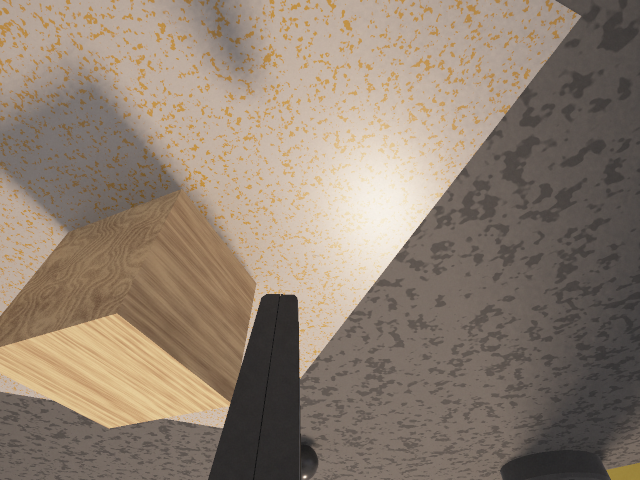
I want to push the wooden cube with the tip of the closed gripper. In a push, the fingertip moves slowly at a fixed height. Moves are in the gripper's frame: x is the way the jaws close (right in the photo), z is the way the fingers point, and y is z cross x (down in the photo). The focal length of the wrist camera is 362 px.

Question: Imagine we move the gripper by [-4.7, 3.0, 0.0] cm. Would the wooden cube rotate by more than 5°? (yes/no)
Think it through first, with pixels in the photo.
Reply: The push goes from [281, 301] to [145, 356].
In the photo, it goes mostly left.
The center of mass is at [144, 311]. Projected to the push's height, it's at [118, 369].
The push's line passes through the center of mass.
Pushing left, through the center of mass, slides it with almost no turn.
Answer: no

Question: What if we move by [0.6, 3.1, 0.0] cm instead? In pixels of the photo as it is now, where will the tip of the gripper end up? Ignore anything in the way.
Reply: [303, 360]

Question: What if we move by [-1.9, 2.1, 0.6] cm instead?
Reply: [228, 327]

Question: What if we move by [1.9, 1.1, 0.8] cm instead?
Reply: [345, 302]

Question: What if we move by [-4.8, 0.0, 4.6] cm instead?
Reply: [162, 203]

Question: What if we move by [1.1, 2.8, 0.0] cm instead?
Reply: [319, 355]

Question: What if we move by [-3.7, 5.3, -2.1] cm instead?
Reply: [175, 450]

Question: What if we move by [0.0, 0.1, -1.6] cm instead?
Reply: [275, 352]
